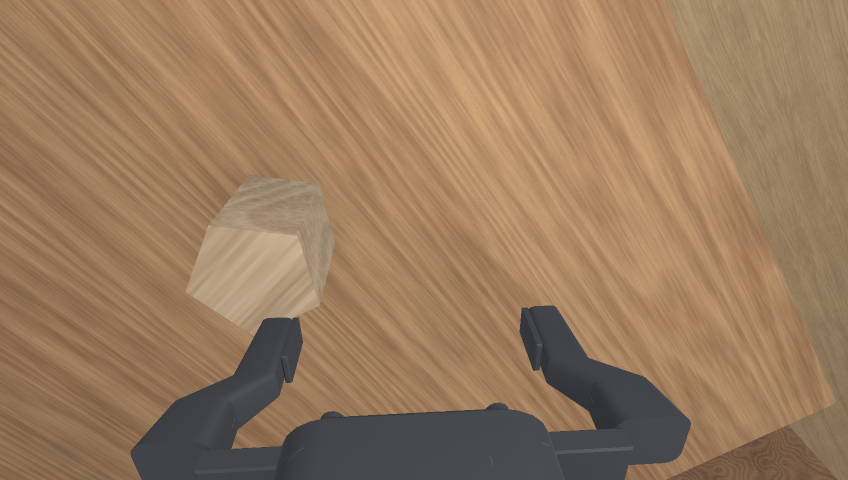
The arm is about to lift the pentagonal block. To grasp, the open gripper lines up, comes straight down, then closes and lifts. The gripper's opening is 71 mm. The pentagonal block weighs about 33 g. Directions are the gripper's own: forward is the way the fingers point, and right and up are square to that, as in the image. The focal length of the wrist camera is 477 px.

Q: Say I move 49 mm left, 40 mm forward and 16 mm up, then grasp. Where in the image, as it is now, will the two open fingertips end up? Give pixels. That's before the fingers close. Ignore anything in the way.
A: (182, 235) and (371, 228)

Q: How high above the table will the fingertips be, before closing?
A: 14 mm

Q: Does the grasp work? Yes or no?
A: Yes
